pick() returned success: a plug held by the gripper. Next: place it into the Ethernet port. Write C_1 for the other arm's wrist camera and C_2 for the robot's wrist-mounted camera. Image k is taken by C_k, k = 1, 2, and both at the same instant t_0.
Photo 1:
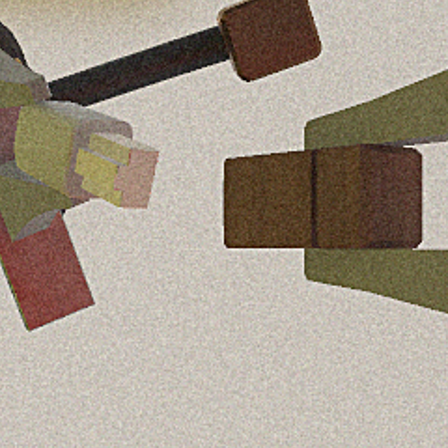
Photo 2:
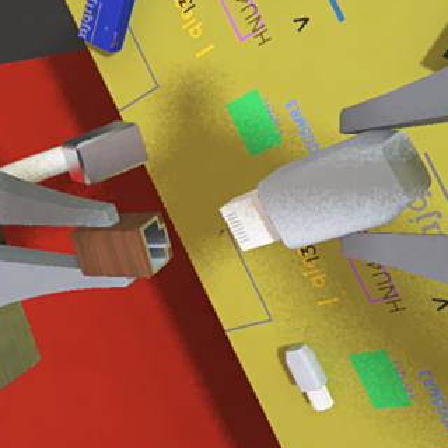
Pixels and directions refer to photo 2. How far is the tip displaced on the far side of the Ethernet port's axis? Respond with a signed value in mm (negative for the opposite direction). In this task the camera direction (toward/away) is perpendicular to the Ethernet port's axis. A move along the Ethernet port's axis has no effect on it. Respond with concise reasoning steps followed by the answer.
Photo 2: tip at (238, 224), Ethernet port at (155, 244)
Photo 1: tip at (139, 179), Ethernet port at (251, 204)
Let g be the gap along the axis, d the offset away from photo 2's camera, and s the offset downward in photo 2
s ≈ -4.9 mm
In photo 2 it looks 20.0 mm out along the axis: 0.82 g + 0.57 d + 0.01 s = 20.0
In photo 1 it looks -5.8 mm across the axis (down is positive): 0.37 d + 0.93 s = -5.8
Solving: g = 26.8 mm, d = -3.4 mm
Answer: -3.4
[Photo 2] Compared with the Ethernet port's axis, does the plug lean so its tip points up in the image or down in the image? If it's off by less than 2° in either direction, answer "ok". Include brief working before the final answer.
Tip at (238, 224)
30 mm back along its center line: (343, 187)
If it were straight, that would be at (368, 220)
The difference has a component of 32.9 px up in the image
At about 4.8 px/mm, that's 32.9 / 4.8 = 6.9 mm
Its rear end leans asin(6.9 / 30) = 13° that way, so its tip points down in the image
Answer: Down
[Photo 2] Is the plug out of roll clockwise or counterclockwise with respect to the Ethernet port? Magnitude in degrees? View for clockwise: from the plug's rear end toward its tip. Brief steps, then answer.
Across its tip, its midline runs from (226, 203) to (249, 245)
Matched to the Ethernet port, that would run from (226, 203) to (250, 244)
So it's rolled about 1° clockwise
Answer: Clockwise, 1°
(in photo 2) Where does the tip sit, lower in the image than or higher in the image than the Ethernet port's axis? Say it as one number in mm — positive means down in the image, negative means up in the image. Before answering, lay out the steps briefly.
Tip at (238, 224), Ethernet port at (155, 244)
Gap along the axis ≈ 26.6 mm
Pushed straight in, it lands at (147, 226)
Its miss has a component of 17.8 px up in the image
Scale that way ≈ 3.67 px/mm
Offset = 17.8 / 3.67 = 4.9 mm
Answer: -4.9
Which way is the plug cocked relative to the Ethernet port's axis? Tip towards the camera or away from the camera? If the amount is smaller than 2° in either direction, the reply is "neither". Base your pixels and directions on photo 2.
Away
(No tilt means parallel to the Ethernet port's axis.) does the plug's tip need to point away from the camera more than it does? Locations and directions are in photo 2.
no
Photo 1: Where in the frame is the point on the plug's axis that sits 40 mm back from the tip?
(44, 135)
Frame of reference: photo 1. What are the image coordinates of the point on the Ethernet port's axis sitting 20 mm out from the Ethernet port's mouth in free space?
(161, 208)
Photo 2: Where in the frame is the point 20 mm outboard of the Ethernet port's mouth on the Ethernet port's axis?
(221, 244)
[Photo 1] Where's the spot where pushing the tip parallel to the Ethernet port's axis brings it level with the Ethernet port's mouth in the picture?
(256, 168)
